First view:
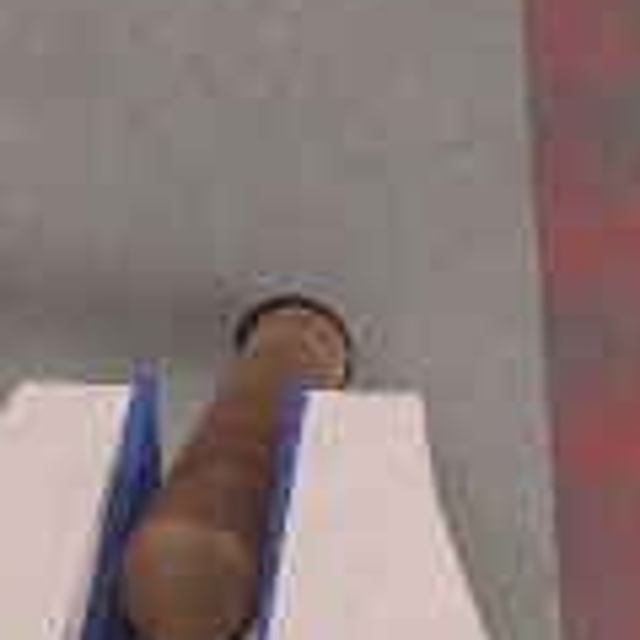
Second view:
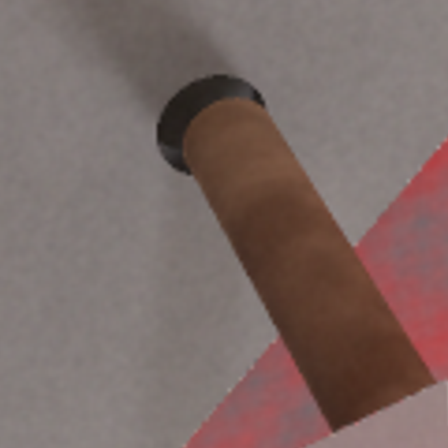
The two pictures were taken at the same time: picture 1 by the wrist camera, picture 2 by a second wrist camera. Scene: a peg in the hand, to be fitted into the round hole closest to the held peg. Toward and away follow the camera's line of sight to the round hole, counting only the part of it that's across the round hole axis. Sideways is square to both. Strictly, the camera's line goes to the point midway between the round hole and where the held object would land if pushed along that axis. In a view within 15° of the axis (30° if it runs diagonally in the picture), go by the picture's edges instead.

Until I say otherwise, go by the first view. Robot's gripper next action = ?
It's lined up and straight, so guide it straight in.
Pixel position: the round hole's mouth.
(292, 356)
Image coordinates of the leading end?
(296, 354)
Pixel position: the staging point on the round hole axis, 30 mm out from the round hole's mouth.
(237, 472)
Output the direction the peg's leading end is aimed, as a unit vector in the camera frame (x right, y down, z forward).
[0.03, -0.26, 0.97]
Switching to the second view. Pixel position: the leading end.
(226, 135)
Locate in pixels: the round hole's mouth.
(212, 126)
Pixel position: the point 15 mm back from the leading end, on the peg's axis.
(302, 267)
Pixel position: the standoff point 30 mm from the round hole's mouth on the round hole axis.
(378, 415)
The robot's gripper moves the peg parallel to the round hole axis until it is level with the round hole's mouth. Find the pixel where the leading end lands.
(220, 125)
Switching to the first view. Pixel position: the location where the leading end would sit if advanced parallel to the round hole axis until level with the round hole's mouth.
(298, 350)
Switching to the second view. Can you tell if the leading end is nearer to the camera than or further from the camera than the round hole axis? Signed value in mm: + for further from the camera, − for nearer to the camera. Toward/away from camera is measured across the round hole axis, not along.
0
